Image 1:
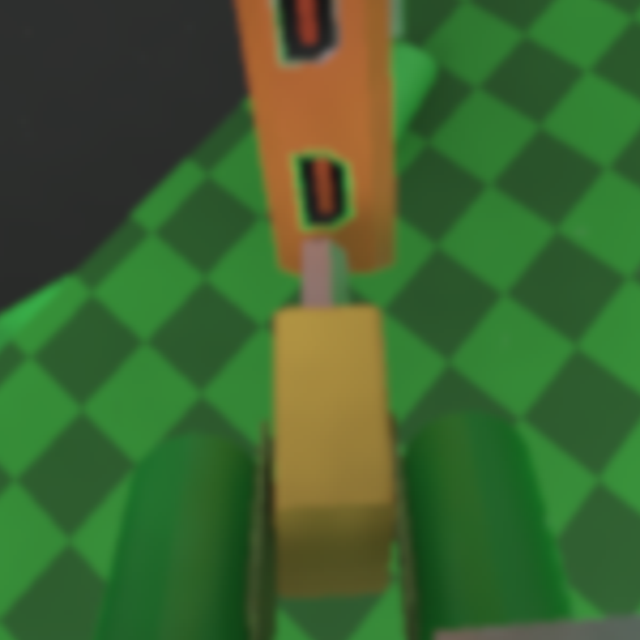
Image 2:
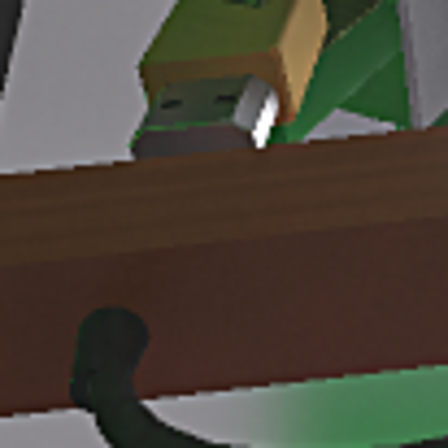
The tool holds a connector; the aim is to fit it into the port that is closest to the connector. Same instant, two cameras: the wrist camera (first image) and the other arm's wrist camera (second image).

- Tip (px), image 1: (323, 280)
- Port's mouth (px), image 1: (324, 191)
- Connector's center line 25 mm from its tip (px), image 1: (333, 510)
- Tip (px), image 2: (191, 143)
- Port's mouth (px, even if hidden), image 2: (151, 216)
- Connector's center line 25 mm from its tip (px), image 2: (251, 20)
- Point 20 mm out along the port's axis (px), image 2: (187, 104)
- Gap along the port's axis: 12 mm
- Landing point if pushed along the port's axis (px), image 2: (169, 215)
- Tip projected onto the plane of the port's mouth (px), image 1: (322, 183)

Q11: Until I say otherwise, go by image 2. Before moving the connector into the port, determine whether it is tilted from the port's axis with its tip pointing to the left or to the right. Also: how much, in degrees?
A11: Left, 6.3°

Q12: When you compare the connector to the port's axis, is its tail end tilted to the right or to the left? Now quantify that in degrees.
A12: Right, 6.3°

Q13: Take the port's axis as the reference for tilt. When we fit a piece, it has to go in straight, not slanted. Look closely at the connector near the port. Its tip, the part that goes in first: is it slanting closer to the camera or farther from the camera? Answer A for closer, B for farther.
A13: B

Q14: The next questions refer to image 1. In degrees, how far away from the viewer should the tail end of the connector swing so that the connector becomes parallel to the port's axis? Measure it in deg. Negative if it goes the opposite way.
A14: 7.9
